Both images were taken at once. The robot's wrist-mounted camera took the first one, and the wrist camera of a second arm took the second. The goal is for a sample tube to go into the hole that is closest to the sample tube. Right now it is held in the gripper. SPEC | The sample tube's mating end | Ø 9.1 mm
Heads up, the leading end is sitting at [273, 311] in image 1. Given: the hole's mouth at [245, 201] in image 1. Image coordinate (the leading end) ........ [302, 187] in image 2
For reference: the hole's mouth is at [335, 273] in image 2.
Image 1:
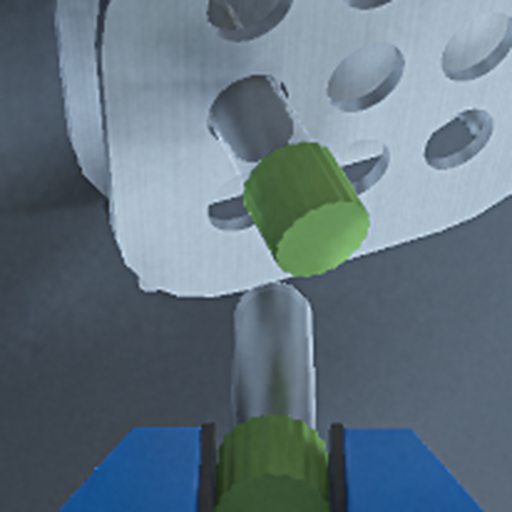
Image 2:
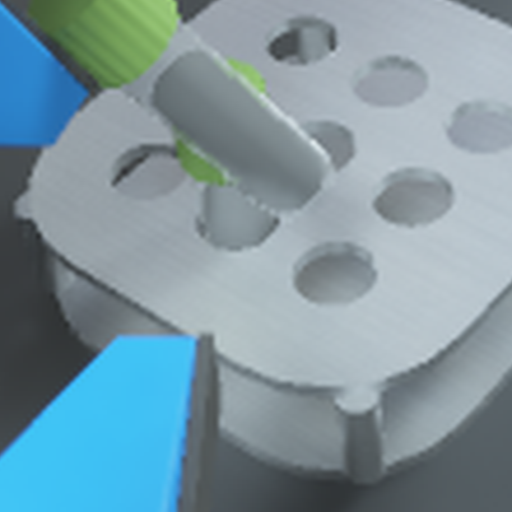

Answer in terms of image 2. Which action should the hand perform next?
Swing the sample tube's back end 31° to the right and 2° further from the camera, pivoting on its leading end. Move the sample tube 2 mm to the right and 3 mm further from the camera. Then guide it straight in.
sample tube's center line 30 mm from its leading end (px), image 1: [272, 469]
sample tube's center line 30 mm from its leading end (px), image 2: [122, 31]
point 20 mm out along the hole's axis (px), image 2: [320, 151]
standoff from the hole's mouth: 17 mm
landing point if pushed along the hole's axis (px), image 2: [316, 292]
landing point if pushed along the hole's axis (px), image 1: [218, 209]

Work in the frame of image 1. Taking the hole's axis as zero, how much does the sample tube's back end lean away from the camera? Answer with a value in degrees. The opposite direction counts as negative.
-28

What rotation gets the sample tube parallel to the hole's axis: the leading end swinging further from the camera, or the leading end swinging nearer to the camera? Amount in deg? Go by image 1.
nearer, 28°
